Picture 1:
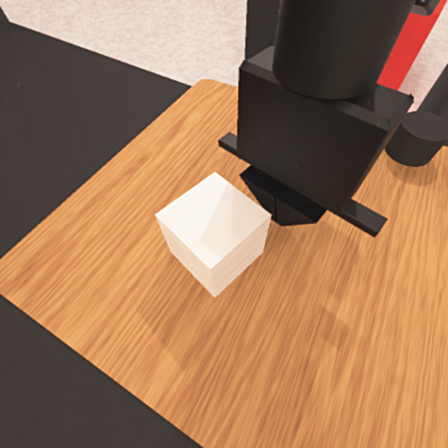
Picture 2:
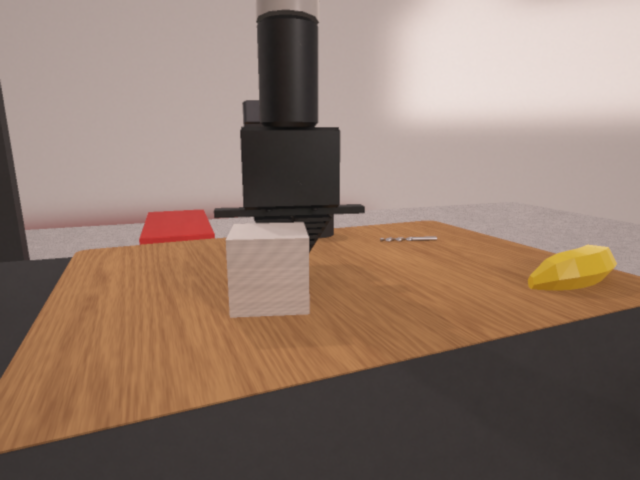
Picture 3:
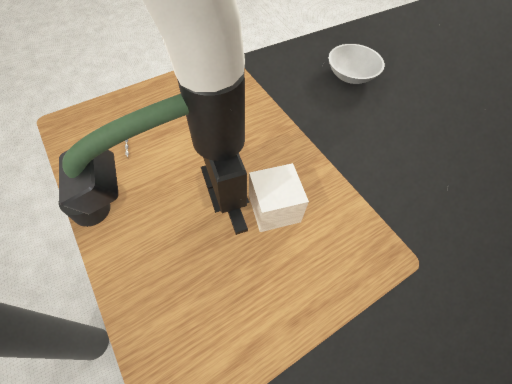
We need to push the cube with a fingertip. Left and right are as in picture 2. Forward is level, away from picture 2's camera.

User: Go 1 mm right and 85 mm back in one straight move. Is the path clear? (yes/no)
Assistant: no
